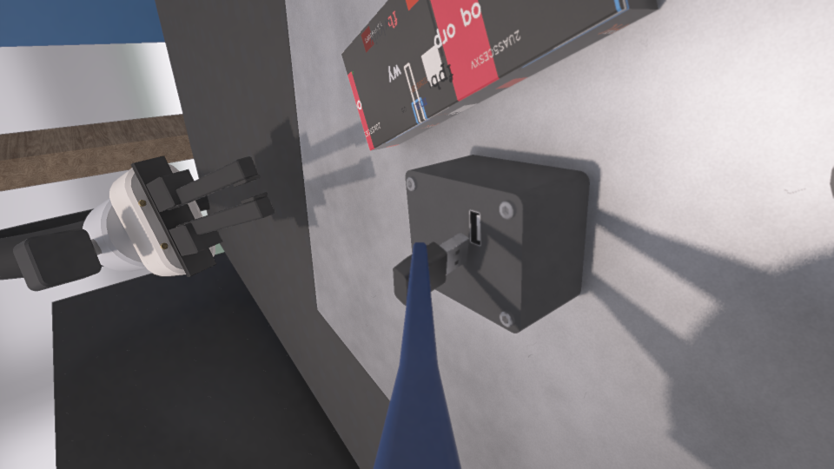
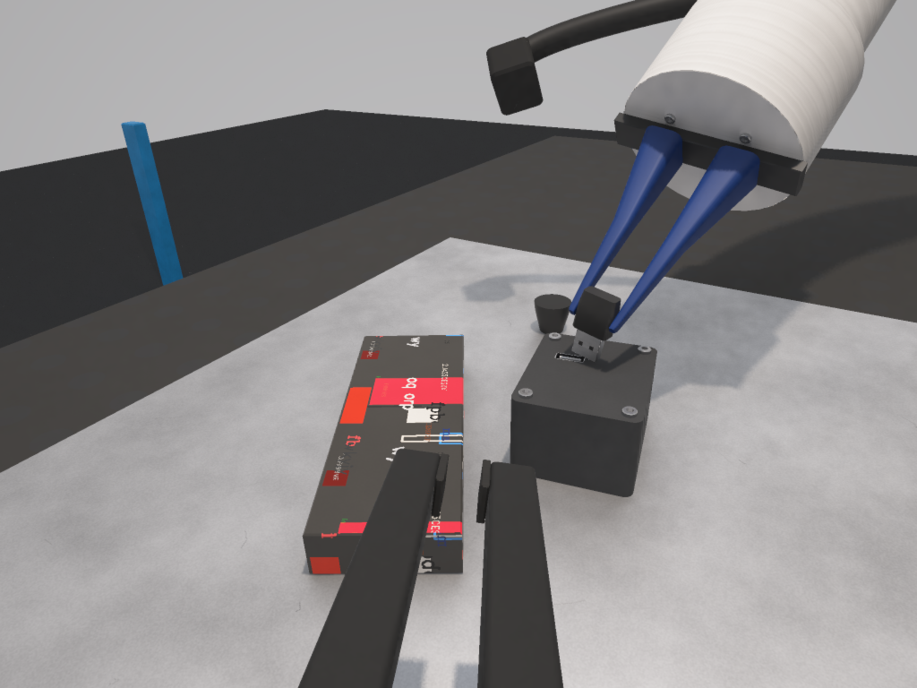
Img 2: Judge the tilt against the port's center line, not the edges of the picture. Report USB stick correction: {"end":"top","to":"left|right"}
{"end":"top","to":"left"}
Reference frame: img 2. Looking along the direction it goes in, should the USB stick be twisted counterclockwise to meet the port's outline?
Yes.
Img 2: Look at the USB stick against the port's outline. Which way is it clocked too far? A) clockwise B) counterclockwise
A
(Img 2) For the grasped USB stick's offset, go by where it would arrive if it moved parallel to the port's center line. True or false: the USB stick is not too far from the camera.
True
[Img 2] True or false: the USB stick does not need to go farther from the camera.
False
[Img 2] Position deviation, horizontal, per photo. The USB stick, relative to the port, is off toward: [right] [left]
Right
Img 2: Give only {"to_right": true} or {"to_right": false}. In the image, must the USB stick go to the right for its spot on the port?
{"to_right": false}
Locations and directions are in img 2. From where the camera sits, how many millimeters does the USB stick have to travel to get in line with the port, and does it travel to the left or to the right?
6.5 mm, to the left
